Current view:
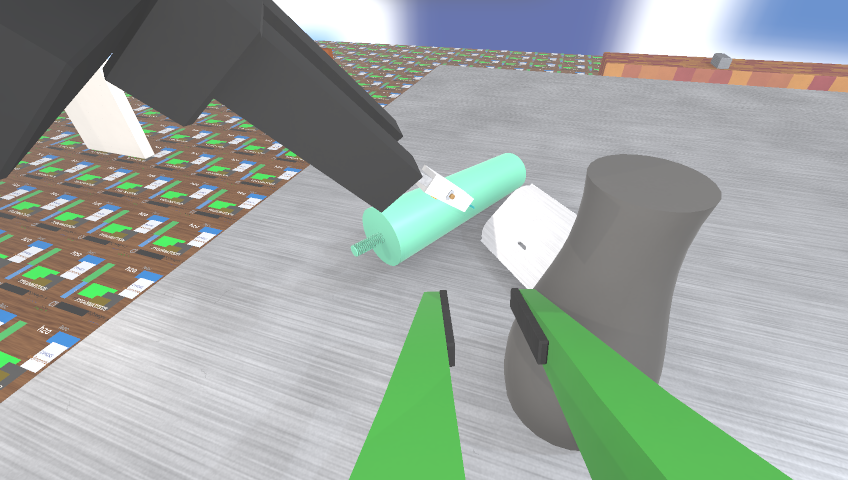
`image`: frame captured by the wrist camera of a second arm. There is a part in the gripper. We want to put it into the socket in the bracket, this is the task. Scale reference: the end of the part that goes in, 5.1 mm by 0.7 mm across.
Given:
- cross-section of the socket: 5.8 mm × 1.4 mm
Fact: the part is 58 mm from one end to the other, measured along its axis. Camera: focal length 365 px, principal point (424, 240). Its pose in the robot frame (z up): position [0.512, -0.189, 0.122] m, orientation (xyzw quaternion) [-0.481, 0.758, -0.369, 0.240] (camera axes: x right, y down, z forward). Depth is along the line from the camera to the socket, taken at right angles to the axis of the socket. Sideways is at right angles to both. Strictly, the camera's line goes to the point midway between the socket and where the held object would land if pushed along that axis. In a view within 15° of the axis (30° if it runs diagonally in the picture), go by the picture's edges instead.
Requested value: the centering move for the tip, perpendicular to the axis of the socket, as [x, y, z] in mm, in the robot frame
[-1.3, 0.0, 0.0]
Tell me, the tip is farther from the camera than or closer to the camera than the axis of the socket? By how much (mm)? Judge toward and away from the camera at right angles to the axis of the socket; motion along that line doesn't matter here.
1.3 mm farther
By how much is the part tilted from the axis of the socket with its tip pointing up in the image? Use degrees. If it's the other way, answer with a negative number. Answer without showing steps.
5.9
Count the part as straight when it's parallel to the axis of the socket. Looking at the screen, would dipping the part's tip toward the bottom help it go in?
Yes
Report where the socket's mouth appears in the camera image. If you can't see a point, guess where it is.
(521, 245)
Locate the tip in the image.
(471, 205)
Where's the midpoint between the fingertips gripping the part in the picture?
(389, 163)
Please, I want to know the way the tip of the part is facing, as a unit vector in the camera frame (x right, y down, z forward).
[0.71, 0.30, 0.64]
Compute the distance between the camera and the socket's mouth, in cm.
17.7 cm
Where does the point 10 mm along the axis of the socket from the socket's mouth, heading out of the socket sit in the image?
(511, 237)
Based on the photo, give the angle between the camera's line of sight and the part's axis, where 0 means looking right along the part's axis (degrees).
46.2
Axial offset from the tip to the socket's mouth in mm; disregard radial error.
41.1 mm
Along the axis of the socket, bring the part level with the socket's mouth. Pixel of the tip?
(520, 243)
